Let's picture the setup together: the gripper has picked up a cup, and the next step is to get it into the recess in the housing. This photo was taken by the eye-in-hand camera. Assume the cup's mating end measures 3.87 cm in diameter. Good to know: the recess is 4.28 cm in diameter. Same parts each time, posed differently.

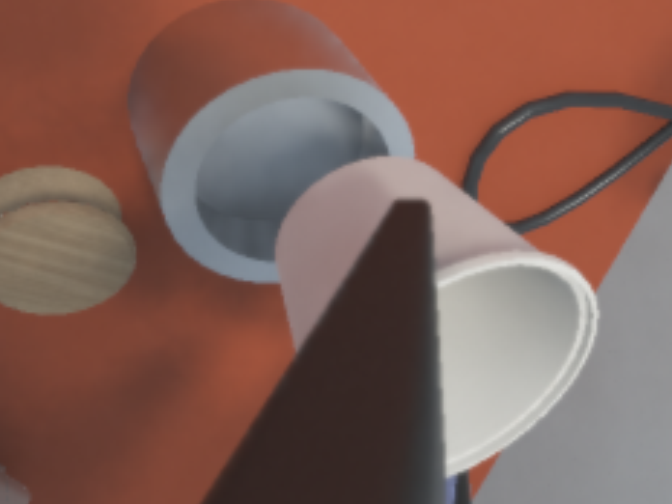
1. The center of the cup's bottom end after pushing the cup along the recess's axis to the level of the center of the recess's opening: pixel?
[331, 175]

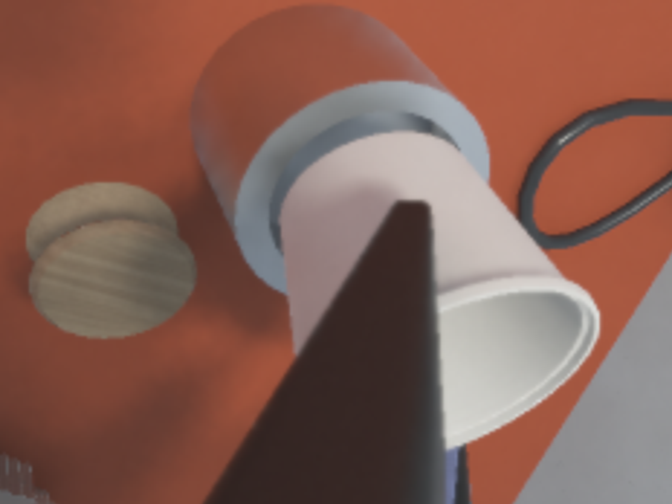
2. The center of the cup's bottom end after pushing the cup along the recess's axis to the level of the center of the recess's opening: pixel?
[367, 188]

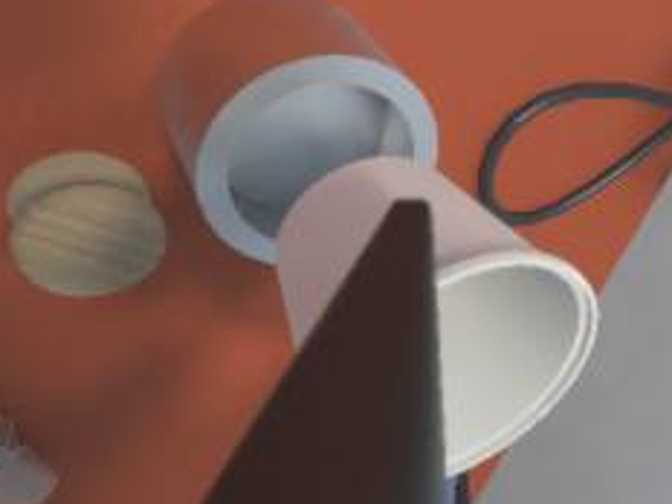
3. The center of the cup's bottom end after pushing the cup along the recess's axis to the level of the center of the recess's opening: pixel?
[327, 170]

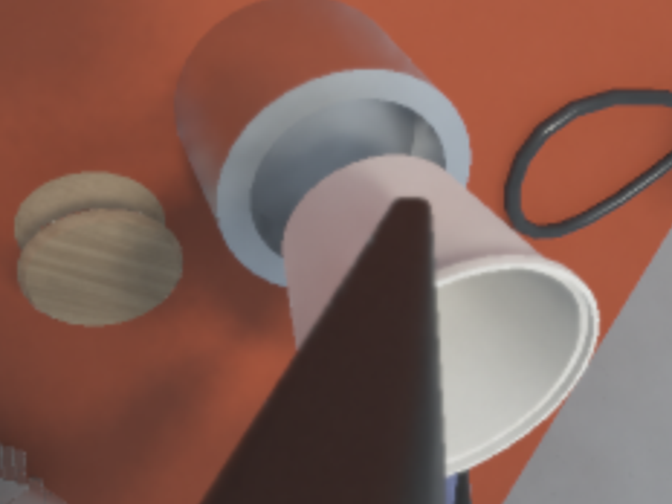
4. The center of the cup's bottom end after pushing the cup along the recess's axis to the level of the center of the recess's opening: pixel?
[358, 203]

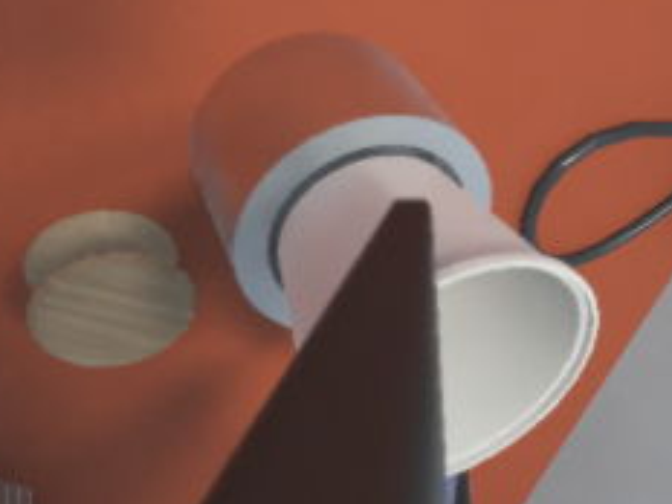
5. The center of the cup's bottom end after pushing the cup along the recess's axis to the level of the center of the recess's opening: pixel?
[372, 233]

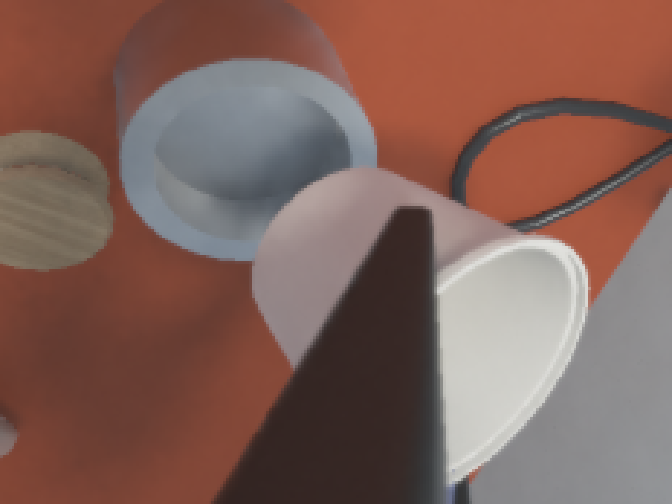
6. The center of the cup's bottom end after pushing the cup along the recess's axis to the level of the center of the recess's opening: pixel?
[308, 154]
